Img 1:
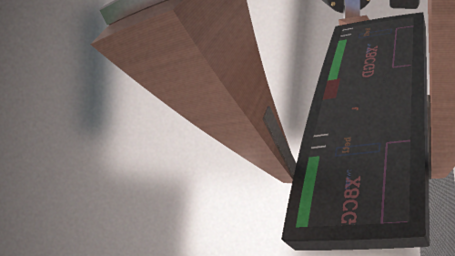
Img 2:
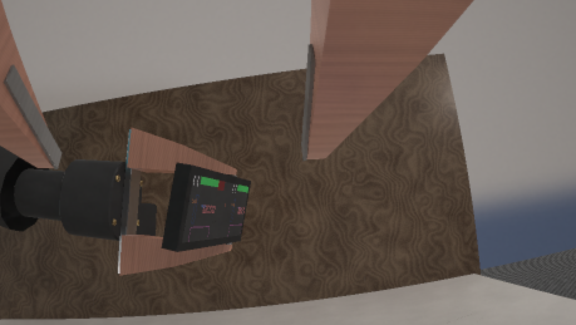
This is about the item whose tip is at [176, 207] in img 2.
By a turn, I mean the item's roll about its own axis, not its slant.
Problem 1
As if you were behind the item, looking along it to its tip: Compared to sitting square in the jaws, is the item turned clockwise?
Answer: no
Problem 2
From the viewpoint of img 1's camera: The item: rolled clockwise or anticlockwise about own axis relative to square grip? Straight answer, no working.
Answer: anticlockwise
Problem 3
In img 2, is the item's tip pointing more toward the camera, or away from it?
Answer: toward
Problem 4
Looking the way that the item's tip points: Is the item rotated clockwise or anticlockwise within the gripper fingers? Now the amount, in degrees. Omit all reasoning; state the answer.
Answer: anticlockwise, 7°
